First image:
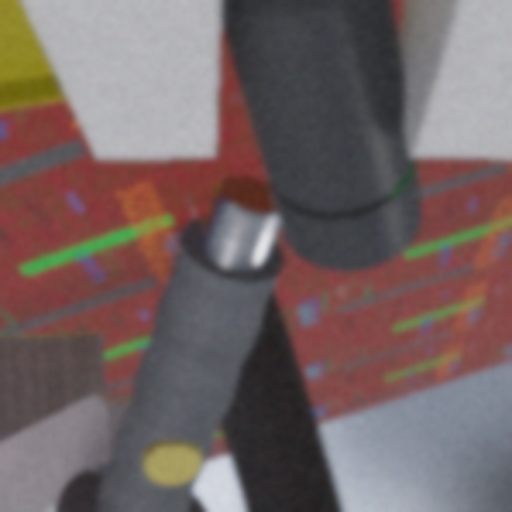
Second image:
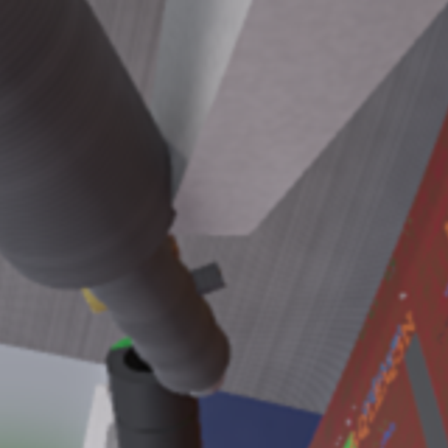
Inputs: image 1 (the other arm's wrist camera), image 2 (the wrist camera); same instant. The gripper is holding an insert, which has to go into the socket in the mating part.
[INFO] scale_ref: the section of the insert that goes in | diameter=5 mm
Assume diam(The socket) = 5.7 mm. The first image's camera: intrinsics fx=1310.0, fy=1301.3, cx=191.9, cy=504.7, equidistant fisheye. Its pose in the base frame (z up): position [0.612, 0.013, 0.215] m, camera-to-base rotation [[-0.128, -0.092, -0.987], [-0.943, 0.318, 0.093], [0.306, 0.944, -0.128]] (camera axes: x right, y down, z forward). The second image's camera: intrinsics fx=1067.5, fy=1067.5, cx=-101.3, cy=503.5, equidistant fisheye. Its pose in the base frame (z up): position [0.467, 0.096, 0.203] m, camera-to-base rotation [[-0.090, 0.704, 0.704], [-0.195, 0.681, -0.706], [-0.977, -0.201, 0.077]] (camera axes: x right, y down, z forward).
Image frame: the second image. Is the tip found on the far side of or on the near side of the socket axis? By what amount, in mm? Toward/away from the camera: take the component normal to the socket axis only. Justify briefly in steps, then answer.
The second image: tip at (203, 373), socket at (149, 356)
The first image: tip at (251, 194), socket at (351, 213)
Let g be the gap along the axis, d the offset away from the second image's camera, and s the offset to the right in the second image
s ≈ 5.2 mm
In the second image it looks -2.2 mm out along the axis: 0.82 g + 0.57 d - 0.02 s = -2.2
In the first image it looks -6.4 mm across the axis (right is positive): 0.99 d - 0.1 s = -6.4
Solving: g = 1.6 mm, d = -5.9 mm
Answer: 5.9 mm to the near side

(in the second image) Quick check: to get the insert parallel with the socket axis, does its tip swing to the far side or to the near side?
near side

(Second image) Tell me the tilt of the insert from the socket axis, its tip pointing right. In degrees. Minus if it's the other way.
13

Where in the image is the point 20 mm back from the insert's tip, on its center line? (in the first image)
(178, 401)

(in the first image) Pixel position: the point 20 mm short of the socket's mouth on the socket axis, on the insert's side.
(382, 363)

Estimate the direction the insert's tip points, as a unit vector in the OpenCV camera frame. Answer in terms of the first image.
[0.26, -0.66, -0.70]

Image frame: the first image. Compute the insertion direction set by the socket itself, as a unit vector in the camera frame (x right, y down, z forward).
[-0.22, -0.40, -0.89]

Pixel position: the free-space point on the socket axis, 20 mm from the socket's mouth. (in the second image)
(126, 183)

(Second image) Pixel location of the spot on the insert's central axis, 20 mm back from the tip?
(145, 286)

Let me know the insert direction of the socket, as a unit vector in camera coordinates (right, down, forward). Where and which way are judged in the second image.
[0.24, 0.73, 0.64]

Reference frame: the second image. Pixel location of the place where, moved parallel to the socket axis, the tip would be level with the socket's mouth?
(204, 386)

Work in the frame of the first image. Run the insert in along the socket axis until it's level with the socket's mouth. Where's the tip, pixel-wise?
(247, 180)

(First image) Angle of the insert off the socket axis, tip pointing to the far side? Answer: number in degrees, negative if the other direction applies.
16

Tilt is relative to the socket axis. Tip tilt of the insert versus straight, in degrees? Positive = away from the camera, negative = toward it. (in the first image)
+16°
